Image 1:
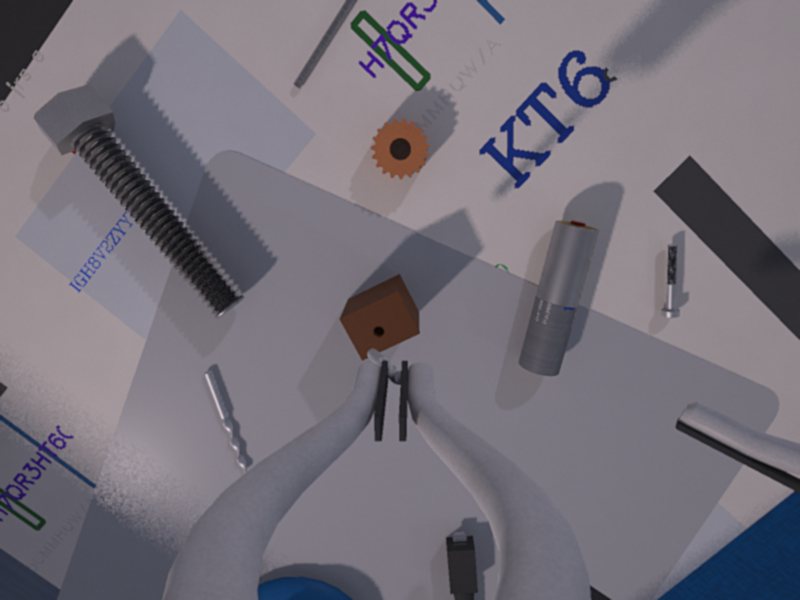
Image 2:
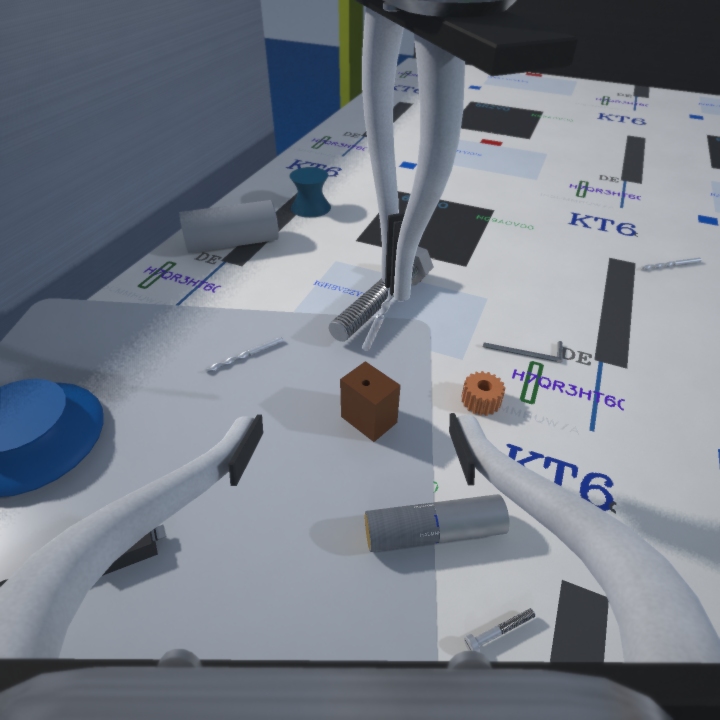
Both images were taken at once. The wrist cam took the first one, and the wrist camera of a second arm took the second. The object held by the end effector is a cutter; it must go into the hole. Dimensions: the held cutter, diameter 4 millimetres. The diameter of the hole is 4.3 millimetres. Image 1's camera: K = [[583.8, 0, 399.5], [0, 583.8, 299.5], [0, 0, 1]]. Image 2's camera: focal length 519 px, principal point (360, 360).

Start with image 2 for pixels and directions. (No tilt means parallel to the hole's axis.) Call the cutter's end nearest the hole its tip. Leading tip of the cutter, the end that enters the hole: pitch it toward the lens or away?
Toward the lens
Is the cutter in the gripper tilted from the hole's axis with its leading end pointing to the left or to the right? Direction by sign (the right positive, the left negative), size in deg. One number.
-16
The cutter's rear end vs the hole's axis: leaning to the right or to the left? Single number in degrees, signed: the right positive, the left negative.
16
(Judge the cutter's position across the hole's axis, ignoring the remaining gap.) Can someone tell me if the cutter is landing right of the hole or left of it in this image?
It's landing left of it.
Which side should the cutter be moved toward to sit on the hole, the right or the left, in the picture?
right
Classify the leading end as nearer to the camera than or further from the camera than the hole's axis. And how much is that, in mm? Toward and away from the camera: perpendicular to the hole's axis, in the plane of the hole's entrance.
Further, 0.6 mm
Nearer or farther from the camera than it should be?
farther
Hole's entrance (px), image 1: (378, 331)
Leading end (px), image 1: (372, 353)
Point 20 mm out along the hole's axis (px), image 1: (375, 348)
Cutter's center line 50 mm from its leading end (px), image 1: (396, 376)
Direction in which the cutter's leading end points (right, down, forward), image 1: [-0.17, -0.03, 0.98]
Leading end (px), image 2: (365, 348)
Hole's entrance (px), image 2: (366, 382)
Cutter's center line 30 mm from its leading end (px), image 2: (384, 307)
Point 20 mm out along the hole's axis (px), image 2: (366, 355)
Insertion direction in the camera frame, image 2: [-0.01, 0.72, 0.69]
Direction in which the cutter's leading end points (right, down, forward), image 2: [-0.29, 0.61, 0.74]
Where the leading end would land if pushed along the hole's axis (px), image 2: (364, 381)
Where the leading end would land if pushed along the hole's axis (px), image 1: (376, 332)
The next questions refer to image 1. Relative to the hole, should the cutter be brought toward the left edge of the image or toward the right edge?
It should be brought toward the right edge.
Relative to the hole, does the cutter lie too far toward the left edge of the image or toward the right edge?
It lies too far toward the left edge.
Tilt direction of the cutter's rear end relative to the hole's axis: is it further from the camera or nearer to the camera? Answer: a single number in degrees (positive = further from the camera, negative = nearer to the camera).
-15
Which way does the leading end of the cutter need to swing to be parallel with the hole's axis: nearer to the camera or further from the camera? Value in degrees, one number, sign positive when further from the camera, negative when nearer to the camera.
-15
